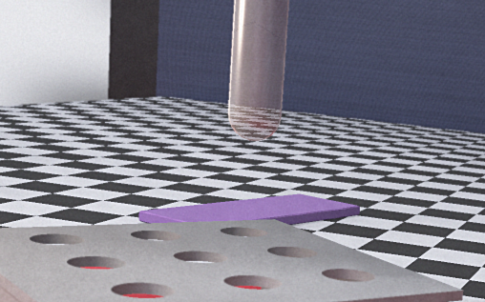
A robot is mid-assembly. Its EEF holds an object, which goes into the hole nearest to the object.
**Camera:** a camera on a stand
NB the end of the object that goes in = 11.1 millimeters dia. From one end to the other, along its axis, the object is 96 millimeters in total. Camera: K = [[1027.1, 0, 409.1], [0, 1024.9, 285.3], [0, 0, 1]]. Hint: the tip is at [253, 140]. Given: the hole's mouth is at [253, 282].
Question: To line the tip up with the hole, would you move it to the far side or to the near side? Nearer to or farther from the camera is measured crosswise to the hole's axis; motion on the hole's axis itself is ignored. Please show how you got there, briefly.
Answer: Tip at [253, 140], hole at [253, 282]
Gap along the axis ≈ 29.5 mm
Pushed straight in, it lands at [245, 275]
Its miss has a component of 6.4 px to the far side
Scale that way ≈ 1.09 px/mm
Offset = 6.4 / 1.09 = 5.9 mm
=> Near side
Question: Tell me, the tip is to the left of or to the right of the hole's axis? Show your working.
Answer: Tip at [253, 140], hole at [253, 282]
Gap along the axis ≈ 29.5 mm
Pushed straight in, it lands at [245, 275]
Its miss has a component of 8.3 px left
Scale that way ≈ 4.69 px/mm
Offset = 8.3 / 4.69 = 1.8 mm
=> Left
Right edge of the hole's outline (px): [282, 283]
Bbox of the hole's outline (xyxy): [223, 275, 281, 289]
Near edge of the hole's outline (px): [252, 289]
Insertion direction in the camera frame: [-0.10, 0.97, 0.23]
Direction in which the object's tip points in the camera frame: [-0.10, 0.96, 0.25]
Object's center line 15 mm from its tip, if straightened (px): [257, 68]
